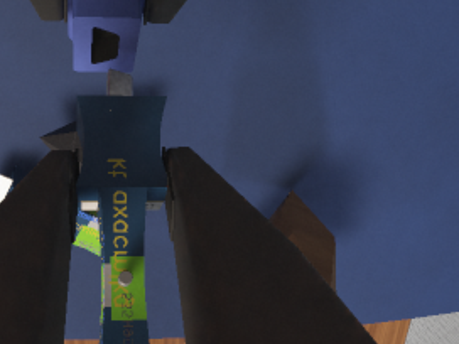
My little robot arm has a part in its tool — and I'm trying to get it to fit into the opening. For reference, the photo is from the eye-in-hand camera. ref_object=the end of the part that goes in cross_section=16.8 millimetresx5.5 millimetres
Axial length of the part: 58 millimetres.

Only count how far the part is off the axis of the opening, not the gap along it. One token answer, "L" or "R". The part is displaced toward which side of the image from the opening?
R
